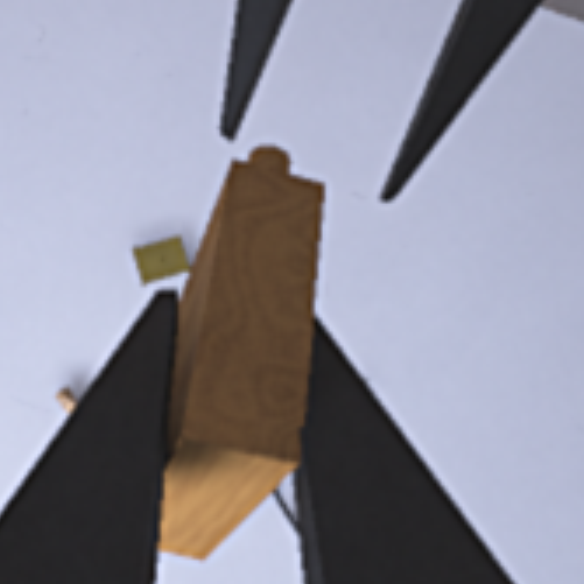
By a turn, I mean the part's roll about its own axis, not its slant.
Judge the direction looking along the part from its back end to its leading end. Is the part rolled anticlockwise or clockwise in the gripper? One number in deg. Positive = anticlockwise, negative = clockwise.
-14
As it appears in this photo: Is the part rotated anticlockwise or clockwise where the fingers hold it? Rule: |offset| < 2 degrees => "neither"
Clockwise
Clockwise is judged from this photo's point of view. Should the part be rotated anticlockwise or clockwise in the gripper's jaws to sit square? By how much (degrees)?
Anticlockwise, 14 degrees
